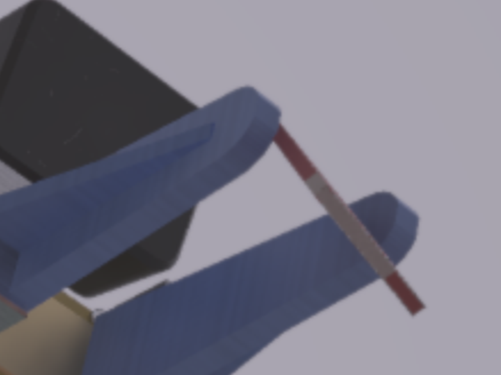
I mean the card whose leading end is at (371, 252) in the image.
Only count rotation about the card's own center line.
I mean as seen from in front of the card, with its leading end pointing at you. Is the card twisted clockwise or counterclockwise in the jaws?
Clockwise
